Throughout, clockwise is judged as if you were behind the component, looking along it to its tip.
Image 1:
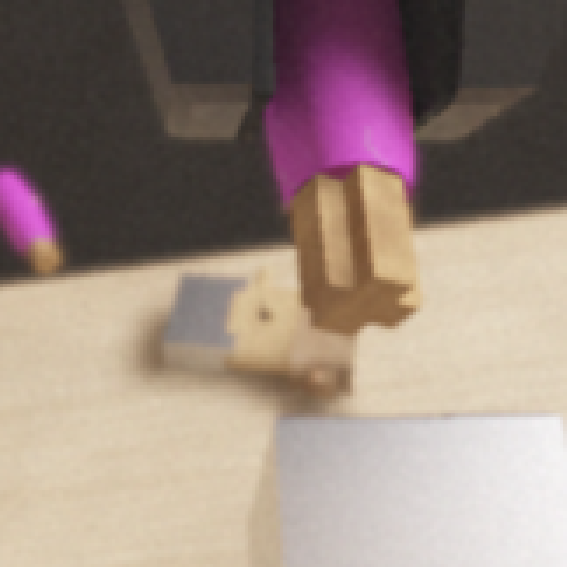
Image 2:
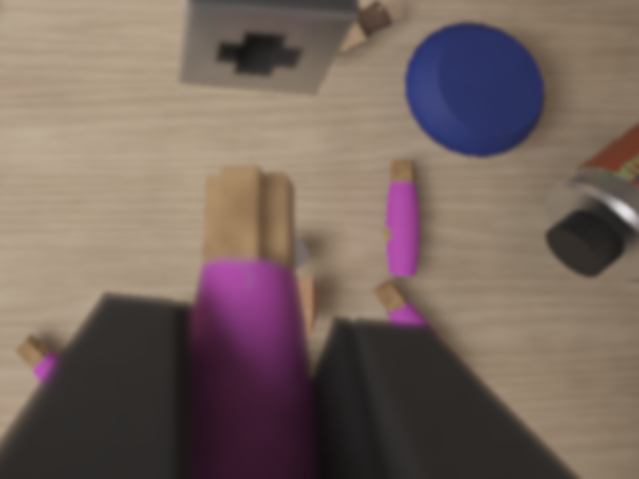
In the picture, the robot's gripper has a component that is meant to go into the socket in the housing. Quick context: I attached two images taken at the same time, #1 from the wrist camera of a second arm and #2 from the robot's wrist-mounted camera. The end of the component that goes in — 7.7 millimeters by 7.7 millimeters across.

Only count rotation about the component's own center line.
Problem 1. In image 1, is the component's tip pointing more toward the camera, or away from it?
Toward

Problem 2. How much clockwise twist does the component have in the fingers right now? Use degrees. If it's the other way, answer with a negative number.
-25

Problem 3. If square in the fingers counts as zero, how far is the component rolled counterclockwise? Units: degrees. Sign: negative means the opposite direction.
25
